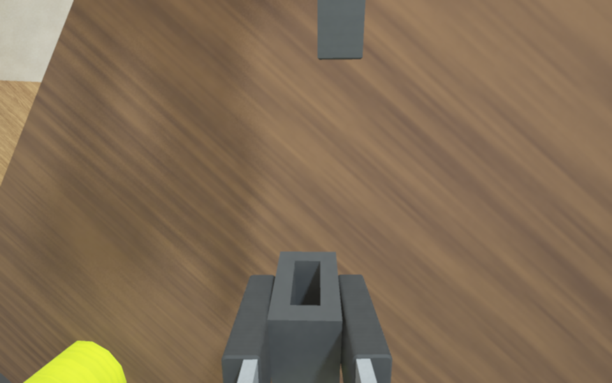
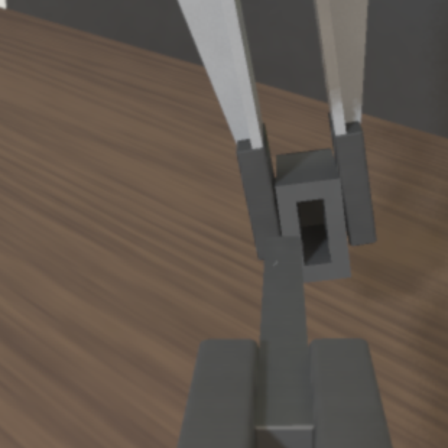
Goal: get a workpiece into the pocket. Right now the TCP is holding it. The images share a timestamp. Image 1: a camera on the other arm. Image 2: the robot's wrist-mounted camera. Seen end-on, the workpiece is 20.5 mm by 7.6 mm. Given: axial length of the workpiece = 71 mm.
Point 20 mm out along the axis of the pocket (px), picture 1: (305,224)
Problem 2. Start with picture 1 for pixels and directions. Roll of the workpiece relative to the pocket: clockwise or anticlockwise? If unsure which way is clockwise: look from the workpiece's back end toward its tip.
Clockwise
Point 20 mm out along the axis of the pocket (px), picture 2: (317,256)
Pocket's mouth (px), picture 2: (314,232)
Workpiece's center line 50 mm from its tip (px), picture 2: (284,404)
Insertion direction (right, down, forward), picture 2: [0.01, -0.26, 0.97]
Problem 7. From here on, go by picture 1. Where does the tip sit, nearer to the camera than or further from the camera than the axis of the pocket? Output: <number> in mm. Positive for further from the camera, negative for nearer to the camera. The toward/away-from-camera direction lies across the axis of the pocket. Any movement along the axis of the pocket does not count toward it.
-13
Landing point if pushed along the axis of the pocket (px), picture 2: (282,196)
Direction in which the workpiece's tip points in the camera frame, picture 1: [0.01, 0.92, 0.38]
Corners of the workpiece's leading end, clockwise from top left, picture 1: (317,59), (328,58), (361,58), (362,59)
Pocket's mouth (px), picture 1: (306,280)
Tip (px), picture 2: (283,278)
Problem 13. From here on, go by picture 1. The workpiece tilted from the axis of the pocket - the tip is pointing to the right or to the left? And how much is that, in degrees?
0°
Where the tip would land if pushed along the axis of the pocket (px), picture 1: (335,311)
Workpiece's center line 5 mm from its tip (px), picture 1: (343,31)
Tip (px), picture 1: (342,59)
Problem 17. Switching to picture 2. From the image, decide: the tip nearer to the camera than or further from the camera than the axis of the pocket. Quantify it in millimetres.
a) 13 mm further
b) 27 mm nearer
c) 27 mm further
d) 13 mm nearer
d
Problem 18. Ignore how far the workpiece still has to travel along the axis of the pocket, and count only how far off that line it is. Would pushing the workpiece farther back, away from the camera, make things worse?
No
